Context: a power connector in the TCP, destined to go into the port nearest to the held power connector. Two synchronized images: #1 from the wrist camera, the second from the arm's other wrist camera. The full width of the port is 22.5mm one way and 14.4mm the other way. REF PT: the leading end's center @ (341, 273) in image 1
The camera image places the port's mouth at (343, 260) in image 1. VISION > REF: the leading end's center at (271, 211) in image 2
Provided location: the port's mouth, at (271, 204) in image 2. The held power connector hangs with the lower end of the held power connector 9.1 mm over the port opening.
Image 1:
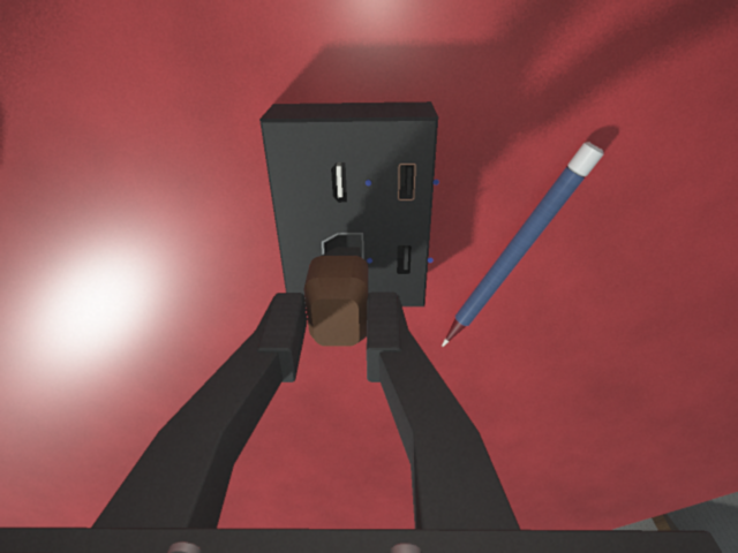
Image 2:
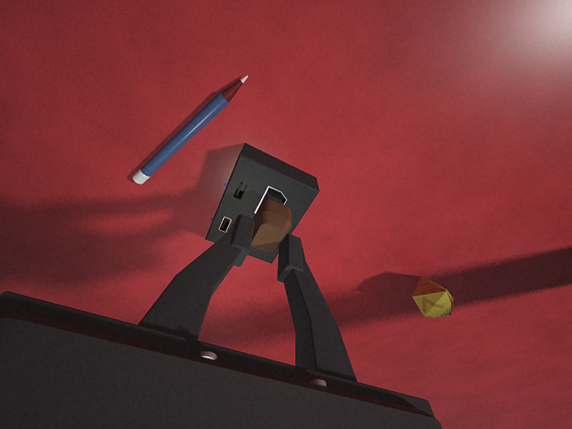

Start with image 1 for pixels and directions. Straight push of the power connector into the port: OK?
Yes. It's lined up and straight, so slide it straight in.
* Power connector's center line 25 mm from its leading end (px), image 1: (336, 316)
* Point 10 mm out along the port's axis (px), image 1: (341, 274)
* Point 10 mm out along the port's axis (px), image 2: (270, 212)
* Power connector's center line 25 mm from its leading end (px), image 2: (268, 235)
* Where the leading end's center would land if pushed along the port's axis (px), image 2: (271, 204)
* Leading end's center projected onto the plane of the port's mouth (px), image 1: (343, 260)
